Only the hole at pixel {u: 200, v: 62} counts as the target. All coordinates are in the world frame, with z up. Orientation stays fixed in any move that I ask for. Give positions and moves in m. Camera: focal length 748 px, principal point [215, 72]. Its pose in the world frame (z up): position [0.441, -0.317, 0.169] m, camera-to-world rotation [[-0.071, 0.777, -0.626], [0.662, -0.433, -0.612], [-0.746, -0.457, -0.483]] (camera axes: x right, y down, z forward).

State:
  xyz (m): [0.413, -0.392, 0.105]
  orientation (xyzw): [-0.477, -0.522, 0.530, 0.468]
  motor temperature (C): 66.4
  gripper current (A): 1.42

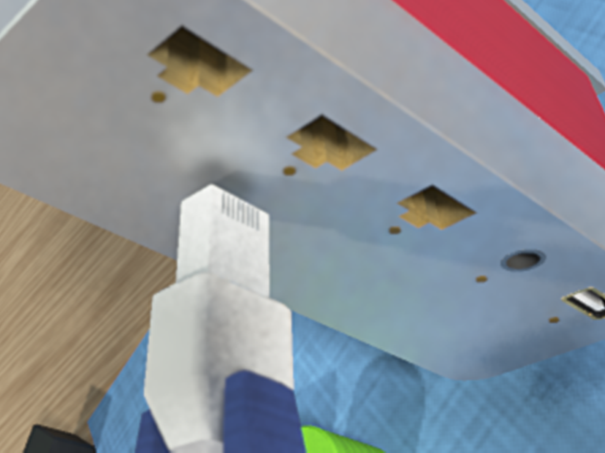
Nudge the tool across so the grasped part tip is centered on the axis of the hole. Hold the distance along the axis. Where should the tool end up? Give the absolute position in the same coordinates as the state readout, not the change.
[0.411, -0.373, 0.126]
